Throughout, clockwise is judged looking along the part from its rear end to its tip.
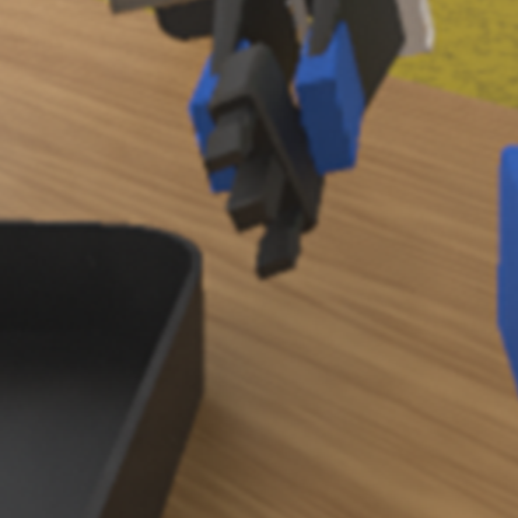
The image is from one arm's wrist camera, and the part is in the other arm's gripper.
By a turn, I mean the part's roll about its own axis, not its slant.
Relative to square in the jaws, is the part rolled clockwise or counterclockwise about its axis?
Clockwise
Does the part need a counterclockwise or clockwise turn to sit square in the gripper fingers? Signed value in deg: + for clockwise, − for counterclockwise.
-10.2
